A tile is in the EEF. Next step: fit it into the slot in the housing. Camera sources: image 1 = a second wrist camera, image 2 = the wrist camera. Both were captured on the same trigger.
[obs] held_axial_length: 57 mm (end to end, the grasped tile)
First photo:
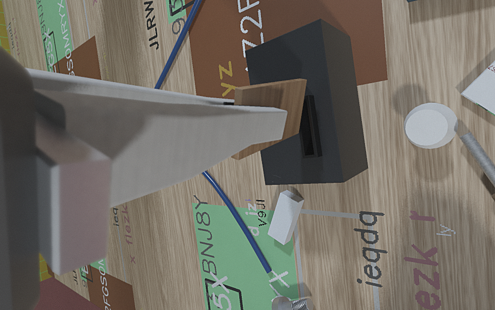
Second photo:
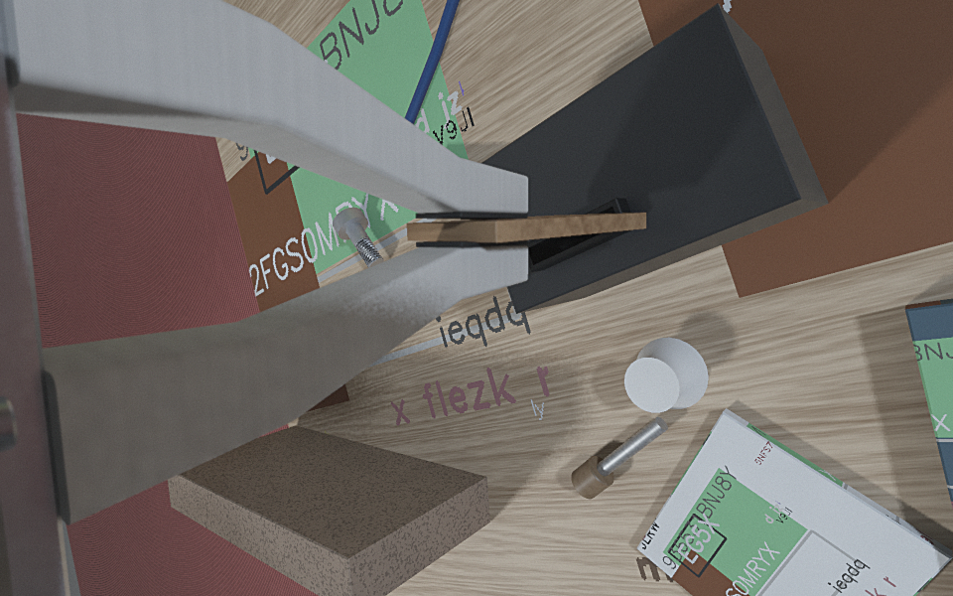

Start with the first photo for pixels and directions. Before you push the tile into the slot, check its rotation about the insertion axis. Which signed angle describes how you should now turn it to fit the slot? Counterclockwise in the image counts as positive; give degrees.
+23°
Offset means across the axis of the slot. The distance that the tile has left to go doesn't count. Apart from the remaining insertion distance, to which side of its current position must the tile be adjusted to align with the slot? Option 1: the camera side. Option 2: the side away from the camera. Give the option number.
1
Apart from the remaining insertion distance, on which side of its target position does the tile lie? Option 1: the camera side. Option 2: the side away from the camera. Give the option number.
2
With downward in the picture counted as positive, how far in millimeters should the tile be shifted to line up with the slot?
+12.2 mm
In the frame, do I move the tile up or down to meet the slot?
down
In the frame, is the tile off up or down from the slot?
up
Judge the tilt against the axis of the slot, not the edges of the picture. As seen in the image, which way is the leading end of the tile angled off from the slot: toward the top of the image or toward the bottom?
top
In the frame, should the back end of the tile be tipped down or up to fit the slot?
up
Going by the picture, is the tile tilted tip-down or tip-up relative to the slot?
tip-up
